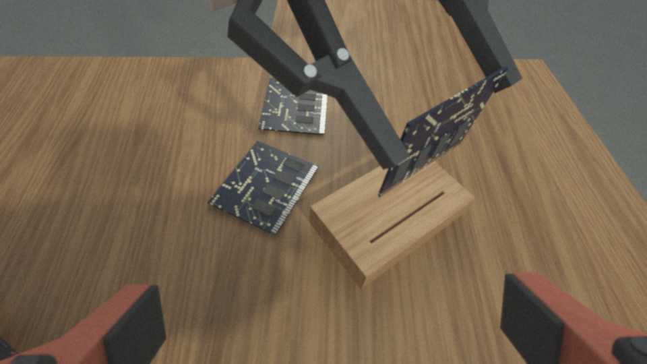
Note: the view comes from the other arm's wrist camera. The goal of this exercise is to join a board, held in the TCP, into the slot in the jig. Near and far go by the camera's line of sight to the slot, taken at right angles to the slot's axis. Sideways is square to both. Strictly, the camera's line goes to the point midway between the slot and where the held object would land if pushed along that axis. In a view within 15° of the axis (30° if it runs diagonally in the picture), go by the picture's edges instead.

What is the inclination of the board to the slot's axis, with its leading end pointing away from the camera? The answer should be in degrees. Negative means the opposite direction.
1

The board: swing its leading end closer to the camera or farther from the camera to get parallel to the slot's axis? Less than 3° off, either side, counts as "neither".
neither

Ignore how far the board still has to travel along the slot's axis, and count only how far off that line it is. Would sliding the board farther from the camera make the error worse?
Yes

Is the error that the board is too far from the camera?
Yes

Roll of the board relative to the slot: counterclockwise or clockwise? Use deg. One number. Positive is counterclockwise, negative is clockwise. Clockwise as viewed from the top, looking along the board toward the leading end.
2

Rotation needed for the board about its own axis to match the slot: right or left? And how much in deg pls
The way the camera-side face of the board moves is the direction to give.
left, 2°

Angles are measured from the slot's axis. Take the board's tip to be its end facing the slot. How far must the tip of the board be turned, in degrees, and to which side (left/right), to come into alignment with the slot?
2 degrees, right

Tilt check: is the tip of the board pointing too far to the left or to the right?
left
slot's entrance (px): (409, 215)
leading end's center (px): (421, 168)
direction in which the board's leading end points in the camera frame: [-0.09, 0.56, 0.82]
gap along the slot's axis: 42.0 mm
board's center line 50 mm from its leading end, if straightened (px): (455, 95)
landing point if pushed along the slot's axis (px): (402, 208)
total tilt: 2°
